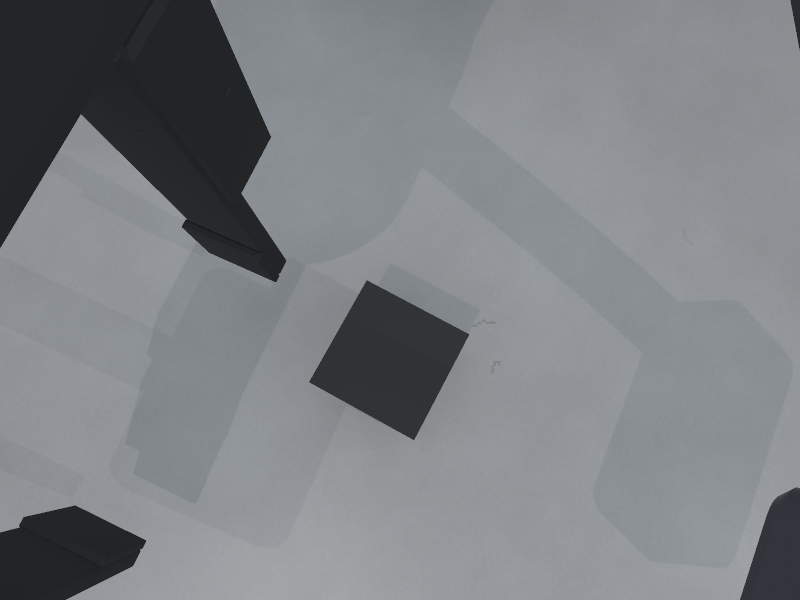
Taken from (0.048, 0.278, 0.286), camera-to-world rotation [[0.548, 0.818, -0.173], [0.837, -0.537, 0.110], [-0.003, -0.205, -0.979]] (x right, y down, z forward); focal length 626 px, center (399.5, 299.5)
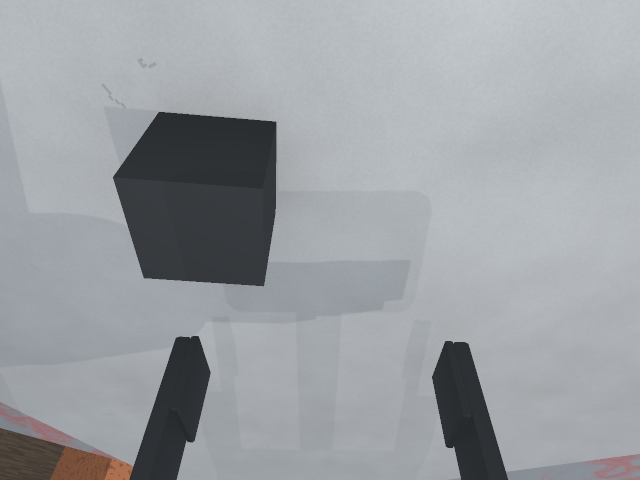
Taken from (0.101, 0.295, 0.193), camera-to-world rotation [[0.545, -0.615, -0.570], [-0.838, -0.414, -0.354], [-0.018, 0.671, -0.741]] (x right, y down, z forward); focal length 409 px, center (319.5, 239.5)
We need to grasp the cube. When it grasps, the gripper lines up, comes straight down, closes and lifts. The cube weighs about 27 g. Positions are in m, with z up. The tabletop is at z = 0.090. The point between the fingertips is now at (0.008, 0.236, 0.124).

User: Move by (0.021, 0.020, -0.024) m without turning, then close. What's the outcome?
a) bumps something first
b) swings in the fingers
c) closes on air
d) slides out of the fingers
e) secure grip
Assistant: a

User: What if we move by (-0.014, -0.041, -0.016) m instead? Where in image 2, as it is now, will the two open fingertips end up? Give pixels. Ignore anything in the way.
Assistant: (299, 368) and (482, 372)
